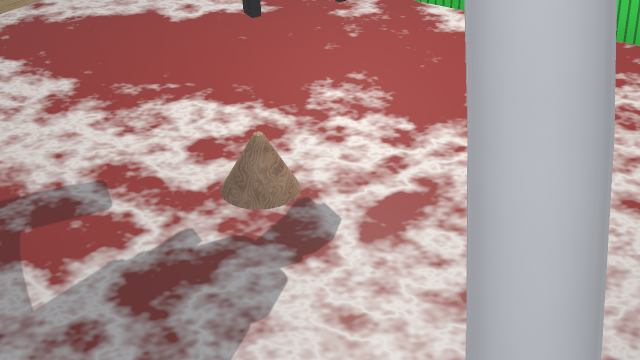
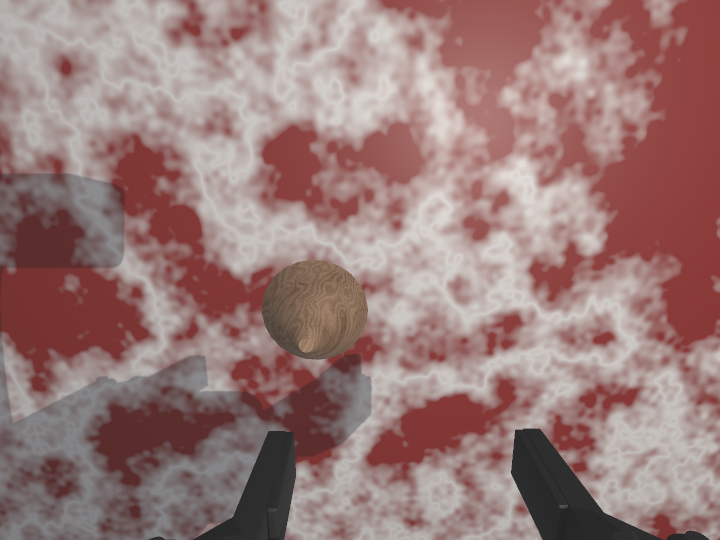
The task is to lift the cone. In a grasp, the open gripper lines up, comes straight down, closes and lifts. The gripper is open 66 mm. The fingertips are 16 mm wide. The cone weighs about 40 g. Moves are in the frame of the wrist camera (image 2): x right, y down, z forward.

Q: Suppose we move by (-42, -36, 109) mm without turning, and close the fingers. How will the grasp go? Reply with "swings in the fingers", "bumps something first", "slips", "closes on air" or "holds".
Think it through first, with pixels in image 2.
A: Open fingertips: (247, 306) and (368, 305)
Their height above the table: 33 mm
Way in: clear.
The fingers overlap it by 11 mm from their tips.
They meet a corner or a slope.
That's too steep for friction to hold.
Answer: slips

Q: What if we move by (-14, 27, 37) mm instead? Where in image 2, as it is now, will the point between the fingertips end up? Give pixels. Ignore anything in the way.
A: (357, 482)

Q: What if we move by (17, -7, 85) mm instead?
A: (421, 368)
